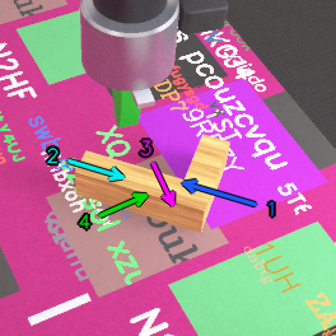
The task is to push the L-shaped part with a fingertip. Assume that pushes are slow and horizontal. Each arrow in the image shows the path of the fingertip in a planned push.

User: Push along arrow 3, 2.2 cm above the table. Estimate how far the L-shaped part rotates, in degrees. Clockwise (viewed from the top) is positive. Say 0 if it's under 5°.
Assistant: -32
